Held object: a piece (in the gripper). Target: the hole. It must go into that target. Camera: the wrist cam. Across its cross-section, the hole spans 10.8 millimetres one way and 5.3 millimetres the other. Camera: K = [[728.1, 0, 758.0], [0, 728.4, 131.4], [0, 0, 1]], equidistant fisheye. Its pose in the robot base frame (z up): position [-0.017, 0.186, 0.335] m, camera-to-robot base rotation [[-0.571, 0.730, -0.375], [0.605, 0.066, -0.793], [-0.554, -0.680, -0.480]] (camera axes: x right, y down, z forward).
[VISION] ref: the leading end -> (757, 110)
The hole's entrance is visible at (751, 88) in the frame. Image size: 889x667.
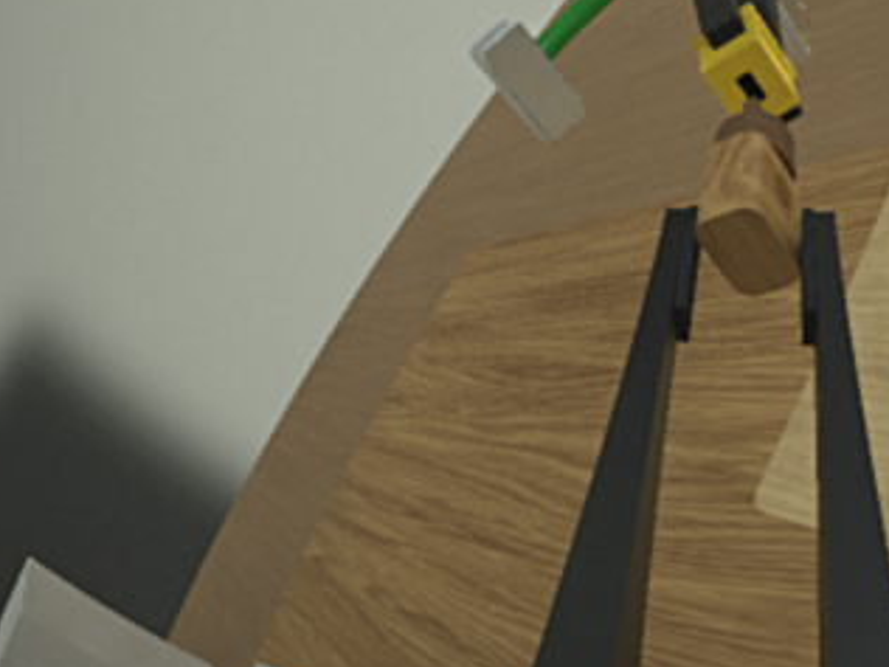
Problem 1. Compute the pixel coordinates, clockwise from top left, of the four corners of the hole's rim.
(733, 79), (749, 69), (768, 97), (753, 106)
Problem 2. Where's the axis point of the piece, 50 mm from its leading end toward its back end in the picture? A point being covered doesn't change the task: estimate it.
(750, 232)
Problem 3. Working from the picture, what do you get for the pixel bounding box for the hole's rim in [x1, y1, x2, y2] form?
[733, 69, 768, 106]
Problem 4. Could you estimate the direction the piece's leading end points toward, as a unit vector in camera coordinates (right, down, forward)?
[0.03, -0.56, 0.83]
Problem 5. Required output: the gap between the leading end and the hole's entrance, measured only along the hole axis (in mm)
13.5 mm
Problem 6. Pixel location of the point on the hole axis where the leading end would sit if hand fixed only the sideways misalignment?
(756, 109)
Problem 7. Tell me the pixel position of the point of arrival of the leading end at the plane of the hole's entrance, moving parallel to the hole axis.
(752, 88)
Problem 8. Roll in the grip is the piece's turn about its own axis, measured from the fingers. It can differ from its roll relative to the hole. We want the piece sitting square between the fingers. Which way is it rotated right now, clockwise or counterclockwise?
Right now it's rotated counterclockwise, by 27.4°.
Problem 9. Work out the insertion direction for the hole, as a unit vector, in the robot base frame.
[-0.62, -0.79, -0.03]
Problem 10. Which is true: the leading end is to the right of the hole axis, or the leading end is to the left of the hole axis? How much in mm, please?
Right, 0.2 mm
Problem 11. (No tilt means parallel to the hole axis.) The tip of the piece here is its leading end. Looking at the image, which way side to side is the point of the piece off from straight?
Right
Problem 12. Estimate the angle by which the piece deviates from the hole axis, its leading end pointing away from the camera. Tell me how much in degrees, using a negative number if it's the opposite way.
-3.4
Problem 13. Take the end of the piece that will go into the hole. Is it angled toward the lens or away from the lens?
Toward the lens
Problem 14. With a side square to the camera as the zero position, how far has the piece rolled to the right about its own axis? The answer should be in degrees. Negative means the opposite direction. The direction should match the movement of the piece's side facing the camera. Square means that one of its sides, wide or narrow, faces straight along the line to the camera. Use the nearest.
-30.1
